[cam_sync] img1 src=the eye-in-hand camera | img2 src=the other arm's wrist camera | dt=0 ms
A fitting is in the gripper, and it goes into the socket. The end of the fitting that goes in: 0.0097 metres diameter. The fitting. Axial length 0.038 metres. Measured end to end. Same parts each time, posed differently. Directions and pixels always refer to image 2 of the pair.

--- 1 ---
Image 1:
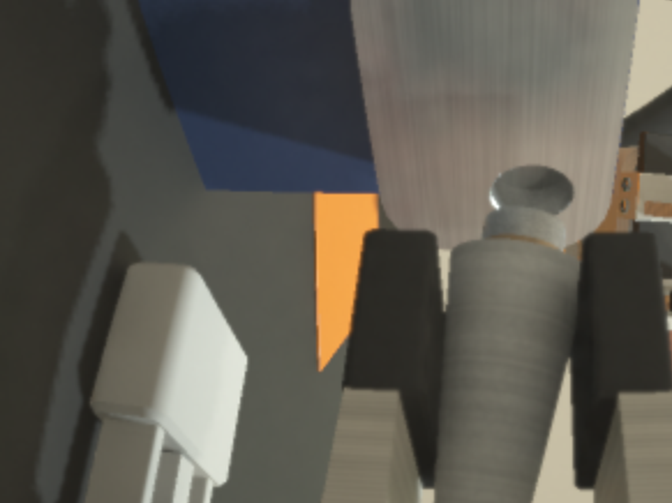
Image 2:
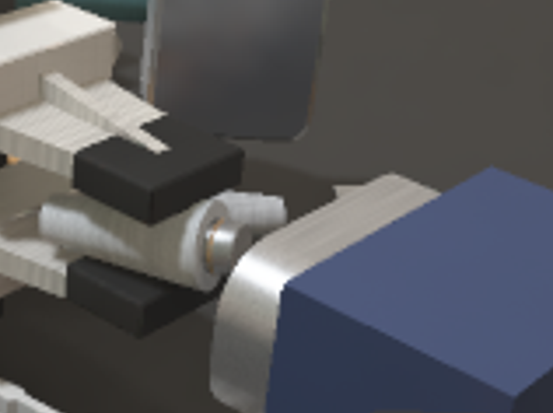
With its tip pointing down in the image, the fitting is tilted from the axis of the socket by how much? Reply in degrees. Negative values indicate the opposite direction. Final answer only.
-15
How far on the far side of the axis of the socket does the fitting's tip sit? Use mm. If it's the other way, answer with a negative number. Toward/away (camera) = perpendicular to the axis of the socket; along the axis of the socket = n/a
8
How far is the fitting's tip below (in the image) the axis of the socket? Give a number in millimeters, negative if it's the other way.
-4
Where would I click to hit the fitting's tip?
[241, 250]
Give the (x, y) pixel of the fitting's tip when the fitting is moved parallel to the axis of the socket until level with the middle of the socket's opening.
[297, 277]

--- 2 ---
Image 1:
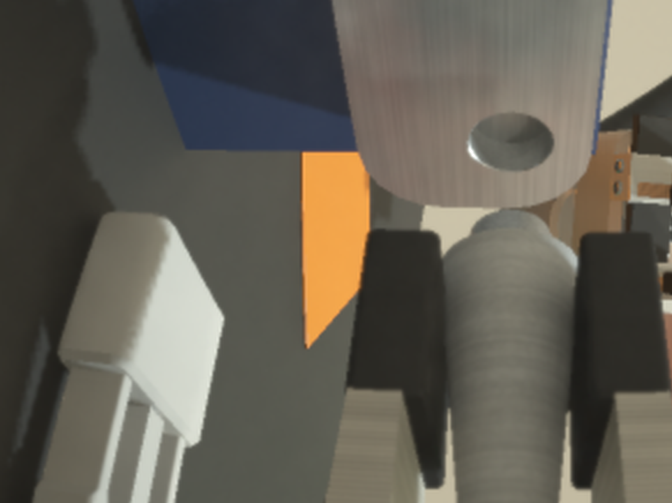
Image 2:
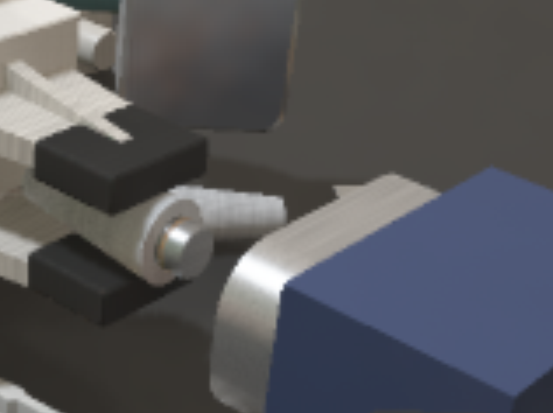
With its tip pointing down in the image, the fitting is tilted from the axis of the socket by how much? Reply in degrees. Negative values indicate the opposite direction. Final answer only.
0
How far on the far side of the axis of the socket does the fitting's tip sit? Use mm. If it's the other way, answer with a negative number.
0
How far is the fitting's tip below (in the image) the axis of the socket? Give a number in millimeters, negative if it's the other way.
0
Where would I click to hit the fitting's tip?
[196, 254]
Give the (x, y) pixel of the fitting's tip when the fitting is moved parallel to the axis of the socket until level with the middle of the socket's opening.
[267, 289]
